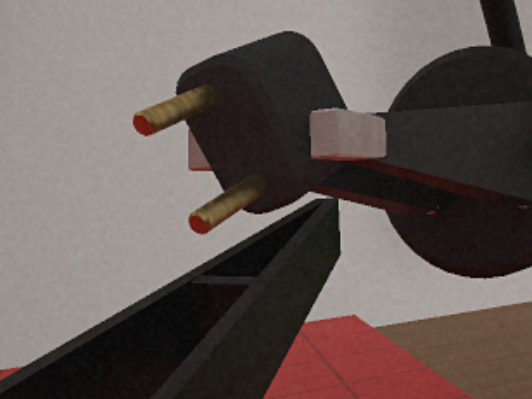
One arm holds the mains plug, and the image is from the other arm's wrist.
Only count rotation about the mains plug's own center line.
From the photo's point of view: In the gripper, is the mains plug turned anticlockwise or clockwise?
anticlockwise
